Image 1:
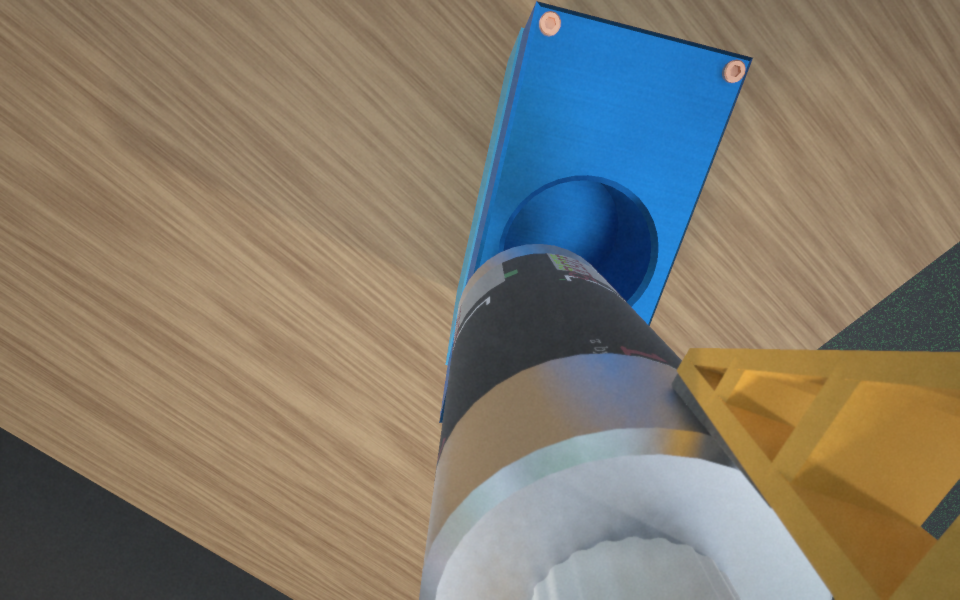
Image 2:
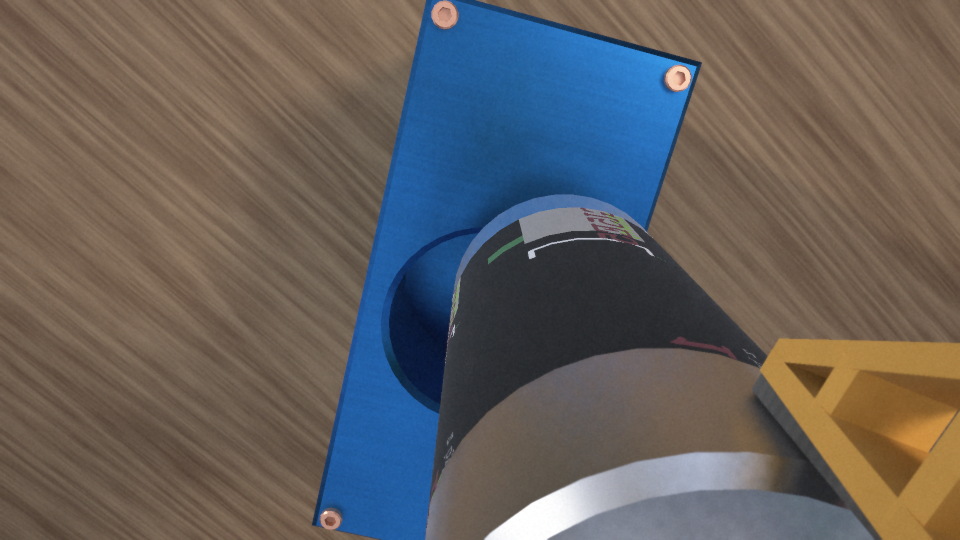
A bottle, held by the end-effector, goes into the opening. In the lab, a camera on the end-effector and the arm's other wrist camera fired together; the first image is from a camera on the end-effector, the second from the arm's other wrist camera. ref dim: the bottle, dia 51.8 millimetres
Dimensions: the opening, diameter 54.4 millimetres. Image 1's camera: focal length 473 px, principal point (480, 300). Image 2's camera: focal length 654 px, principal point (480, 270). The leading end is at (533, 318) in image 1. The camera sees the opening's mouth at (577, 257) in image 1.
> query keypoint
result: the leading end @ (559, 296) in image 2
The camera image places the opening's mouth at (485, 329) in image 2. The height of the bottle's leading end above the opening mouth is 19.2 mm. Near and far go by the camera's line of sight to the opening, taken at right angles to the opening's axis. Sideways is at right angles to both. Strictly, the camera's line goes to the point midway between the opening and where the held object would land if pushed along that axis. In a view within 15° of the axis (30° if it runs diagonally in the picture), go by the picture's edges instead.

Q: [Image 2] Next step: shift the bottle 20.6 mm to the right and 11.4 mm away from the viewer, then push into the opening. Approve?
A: Not yet. That move goes the wrong way. Tilt the bottle's back end 3 degrees toward the viewer, pivoting on its leading end. Shift the bottle 20.6 mm to the left and 11.4 mm away from the viewer. Then push it straight in.
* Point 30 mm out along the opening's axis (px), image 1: (596, 283)
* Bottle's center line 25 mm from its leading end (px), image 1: (543, 347)
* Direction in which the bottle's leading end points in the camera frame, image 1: [0.00, -0.31, 0.95]
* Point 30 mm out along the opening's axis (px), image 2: (487, 373)
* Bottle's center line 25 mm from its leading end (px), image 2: (572, 338)
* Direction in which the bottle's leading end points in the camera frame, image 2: [0.00, -0.31, 0.95]
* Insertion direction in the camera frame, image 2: [-0.01, -0.26, 0.97]
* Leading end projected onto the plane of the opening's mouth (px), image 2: (550, 276)
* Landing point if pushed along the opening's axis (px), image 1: (528, 298)

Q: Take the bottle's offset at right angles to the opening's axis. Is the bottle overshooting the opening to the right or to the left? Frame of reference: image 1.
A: left

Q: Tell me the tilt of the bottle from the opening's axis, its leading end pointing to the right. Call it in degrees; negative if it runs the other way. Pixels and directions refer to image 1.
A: -2

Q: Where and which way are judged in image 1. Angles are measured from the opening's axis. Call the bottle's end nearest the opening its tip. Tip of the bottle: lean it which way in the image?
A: Right
